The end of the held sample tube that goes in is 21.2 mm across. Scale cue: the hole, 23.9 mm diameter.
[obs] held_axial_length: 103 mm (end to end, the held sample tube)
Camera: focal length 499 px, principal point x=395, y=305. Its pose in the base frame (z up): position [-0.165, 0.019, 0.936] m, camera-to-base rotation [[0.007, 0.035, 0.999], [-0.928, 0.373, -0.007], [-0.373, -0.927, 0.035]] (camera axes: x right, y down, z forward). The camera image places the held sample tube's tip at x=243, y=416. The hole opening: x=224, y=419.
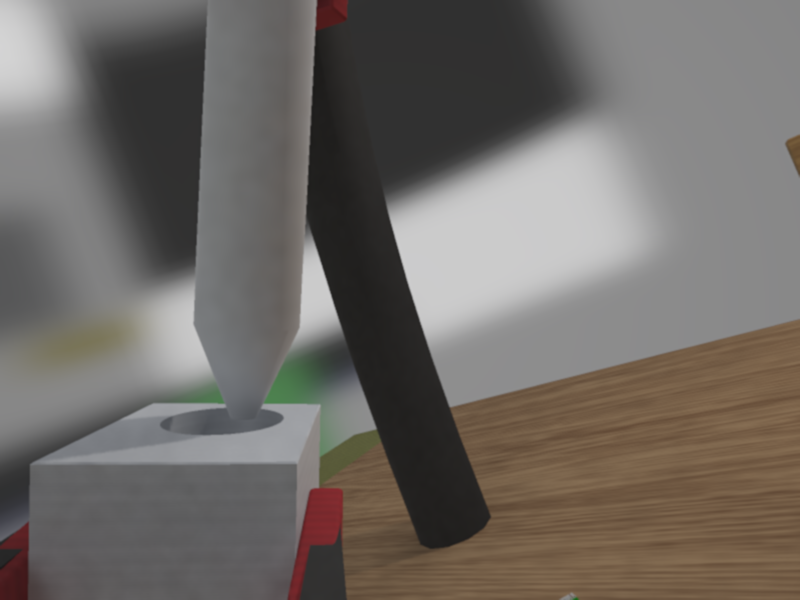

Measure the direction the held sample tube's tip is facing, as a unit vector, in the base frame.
[0.06, 0.42, -0.90]
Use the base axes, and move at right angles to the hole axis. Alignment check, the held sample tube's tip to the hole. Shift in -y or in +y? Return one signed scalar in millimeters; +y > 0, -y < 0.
3.2
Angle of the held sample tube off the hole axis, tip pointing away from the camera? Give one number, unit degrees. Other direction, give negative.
1
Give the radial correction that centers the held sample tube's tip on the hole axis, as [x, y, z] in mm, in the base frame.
[-1.7, 3.2, 1.3]
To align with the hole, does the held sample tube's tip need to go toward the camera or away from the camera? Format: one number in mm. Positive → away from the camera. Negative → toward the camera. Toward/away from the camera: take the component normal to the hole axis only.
-0.6
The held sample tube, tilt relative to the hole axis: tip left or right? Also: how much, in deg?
left, 2°
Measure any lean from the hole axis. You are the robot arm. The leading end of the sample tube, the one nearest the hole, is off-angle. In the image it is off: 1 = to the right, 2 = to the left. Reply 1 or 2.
2
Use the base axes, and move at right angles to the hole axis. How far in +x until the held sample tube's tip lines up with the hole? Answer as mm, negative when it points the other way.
-1.7
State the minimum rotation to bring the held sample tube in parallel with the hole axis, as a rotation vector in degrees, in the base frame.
[-2, 1, 0]
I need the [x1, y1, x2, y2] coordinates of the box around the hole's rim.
[159, 407, 283, 435]
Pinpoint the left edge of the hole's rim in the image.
x=160, y=422
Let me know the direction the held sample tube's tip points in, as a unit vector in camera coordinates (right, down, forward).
[-0.05, 1.00, 0.02]
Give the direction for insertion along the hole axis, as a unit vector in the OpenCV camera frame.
[-0.02, 1.00, 0.01]
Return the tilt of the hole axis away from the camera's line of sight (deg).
77°
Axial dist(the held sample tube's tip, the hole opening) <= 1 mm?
yes
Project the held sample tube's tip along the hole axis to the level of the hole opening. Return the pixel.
x=243, y=418
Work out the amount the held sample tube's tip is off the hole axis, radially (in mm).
3.9 mm
